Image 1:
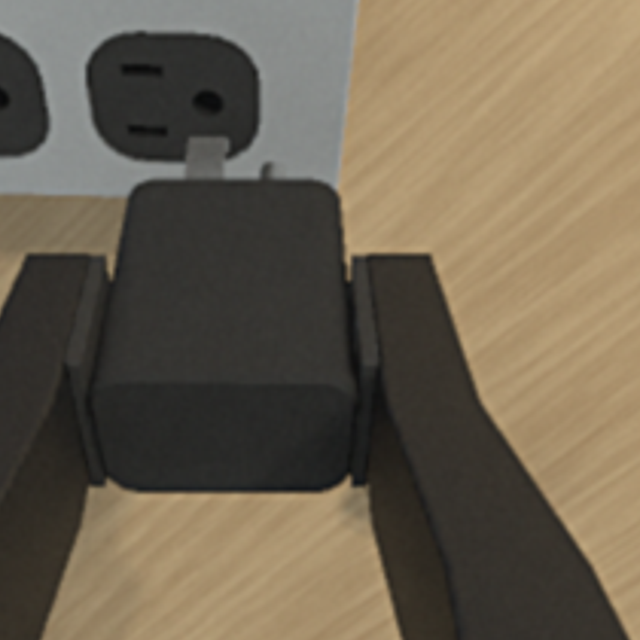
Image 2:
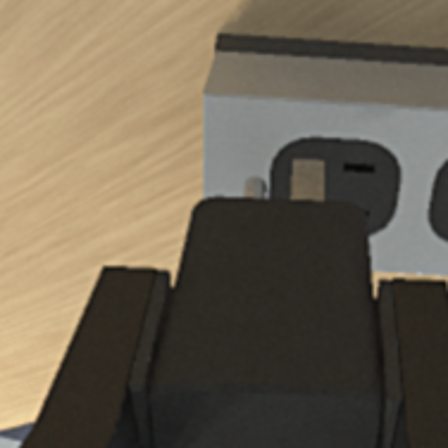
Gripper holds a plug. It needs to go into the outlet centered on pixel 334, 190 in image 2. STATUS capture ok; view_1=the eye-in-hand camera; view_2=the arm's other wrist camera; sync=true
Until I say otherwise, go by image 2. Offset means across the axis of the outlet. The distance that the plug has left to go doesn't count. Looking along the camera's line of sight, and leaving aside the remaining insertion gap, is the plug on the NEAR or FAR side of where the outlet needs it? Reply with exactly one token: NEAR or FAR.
NEAR
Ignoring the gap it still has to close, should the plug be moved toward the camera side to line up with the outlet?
No
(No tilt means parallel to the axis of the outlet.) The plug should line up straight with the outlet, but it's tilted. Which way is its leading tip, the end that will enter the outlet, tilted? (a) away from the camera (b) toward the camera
b
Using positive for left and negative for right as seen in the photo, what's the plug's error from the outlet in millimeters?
+11.3 mm
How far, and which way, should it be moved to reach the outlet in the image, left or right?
11.3 mm right
